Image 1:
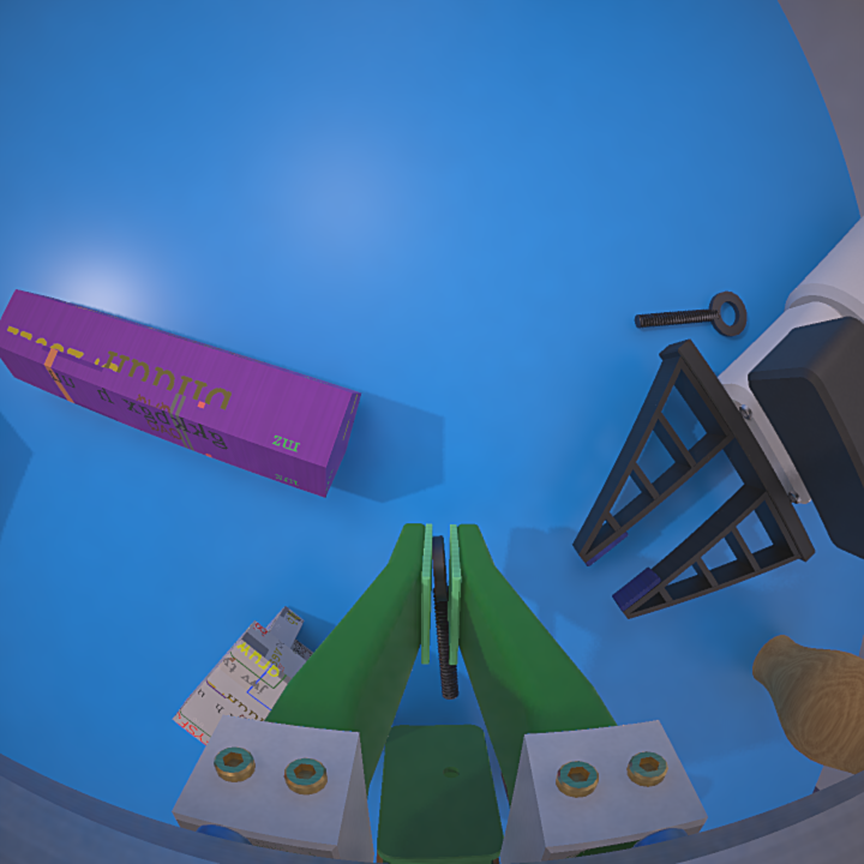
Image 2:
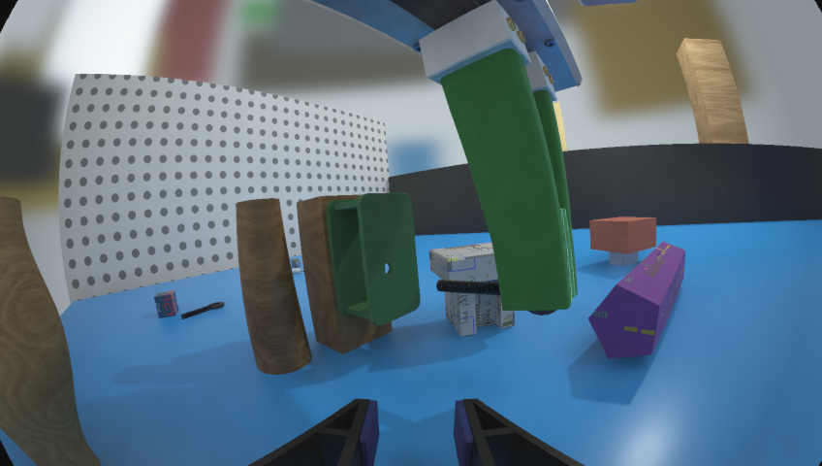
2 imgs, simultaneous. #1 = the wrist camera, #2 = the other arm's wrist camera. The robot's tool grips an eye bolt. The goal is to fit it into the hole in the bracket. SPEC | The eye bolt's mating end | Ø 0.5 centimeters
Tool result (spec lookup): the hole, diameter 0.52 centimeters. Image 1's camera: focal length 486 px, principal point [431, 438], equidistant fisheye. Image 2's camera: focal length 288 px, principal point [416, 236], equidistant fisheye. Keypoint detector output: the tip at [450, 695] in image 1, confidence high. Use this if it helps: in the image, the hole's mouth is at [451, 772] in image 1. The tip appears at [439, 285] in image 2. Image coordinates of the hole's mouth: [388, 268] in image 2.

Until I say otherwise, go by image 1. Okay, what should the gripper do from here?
Tilt the eye bolt's back end 5° to the right, pivoting on its tip. Move the eye bolt 1.1 mm to the right and 5.3 mm toward the viewer. Then guide it straight in.
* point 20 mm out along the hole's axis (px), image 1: [453, 725]
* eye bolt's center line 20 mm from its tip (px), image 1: [445, 637]
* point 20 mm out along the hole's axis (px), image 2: [422, 271]
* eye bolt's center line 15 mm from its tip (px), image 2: [473, 287]
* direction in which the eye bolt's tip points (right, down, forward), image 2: [-0.82, 0.03, 0.57]
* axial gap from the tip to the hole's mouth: 27.2 mm
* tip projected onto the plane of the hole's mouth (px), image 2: [390, 279]
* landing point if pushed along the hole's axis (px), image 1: [448, 761]
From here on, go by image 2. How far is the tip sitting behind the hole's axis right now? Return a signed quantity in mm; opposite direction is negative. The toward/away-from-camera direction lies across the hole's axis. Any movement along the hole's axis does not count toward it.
2.1
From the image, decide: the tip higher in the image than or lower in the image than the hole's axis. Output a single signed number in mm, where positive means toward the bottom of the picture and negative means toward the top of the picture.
4.9
